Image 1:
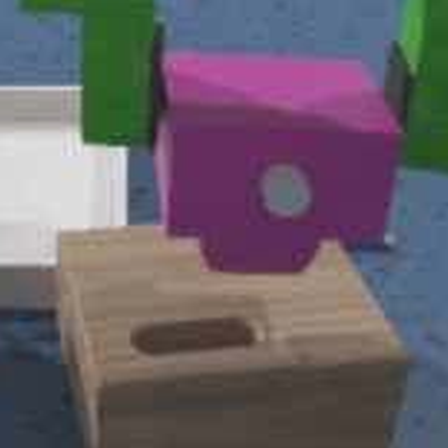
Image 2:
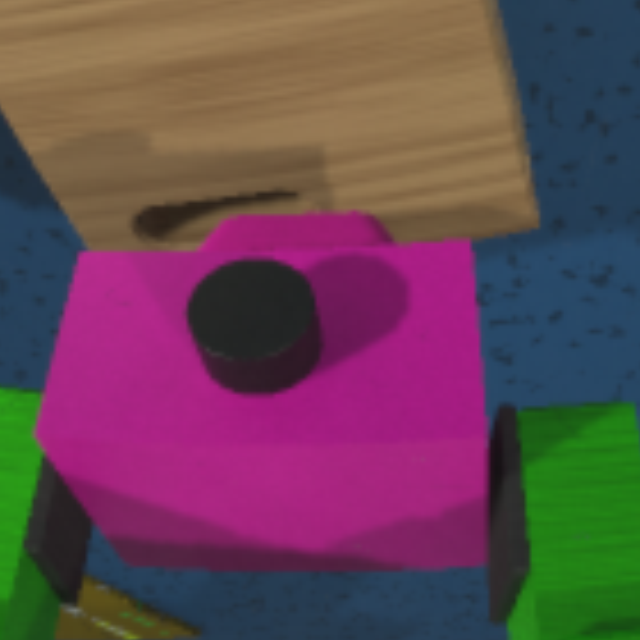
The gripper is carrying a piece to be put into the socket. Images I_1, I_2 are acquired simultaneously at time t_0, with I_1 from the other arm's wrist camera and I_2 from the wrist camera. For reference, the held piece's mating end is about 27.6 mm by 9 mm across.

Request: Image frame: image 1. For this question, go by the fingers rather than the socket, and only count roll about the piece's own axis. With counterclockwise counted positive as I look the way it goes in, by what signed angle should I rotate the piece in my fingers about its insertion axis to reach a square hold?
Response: -5.7°
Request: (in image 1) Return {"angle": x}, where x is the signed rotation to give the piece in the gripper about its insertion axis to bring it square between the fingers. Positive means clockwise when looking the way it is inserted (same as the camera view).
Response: {"angle": 5.7}
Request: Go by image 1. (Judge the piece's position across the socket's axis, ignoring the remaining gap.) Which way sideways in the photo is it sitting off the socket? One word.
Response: right
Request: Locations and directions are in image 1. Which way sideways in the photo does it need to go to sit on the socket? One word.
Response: left
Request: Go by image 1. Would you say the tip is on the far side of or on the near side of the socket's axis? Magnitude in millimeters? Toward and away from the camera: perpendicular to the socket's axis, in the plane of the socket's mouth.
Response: far side, 13.4 mm
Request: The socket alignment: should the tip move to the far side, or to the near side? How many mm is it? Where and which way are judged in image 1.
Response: near side, 13.4 mm
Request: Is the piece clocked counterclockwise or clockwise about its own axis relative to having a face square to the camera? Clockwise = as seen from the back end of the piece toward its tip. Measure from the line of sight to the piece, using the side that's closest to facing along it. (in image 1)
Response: counterclockwise
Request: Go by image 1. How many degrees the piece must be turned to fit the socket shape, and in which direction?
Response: 8.8° counterclockwise
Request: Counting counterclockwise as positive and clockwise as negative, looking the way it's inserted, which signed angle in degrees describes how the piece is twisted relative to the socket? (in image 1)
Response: -8.8°
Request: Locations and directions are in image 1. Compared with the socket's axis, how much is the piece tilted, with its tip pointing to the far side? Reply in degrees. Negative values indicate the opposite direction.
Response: 0.0
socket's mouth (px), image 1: (196, 335)
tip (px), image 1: (256, 265)
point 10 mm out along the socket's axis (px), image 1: (199, 298)
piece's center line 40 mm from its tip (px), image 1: (274, 102)
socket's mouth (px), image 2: (223, 222)
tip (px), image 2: (299, 230)
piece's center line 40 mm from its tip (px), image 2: (282, 494)
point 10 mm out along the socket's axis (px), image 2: (216, 273)
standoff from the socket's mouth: 11.4 mm
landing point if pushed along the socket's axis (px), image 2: (303, 170)
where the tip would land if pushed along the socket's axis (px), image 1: (251, 306)
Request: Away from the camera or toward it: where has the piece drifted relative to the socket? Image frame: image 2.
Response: Toward it
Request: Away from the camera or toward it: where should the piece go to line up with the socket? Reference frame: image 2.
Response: Away from it
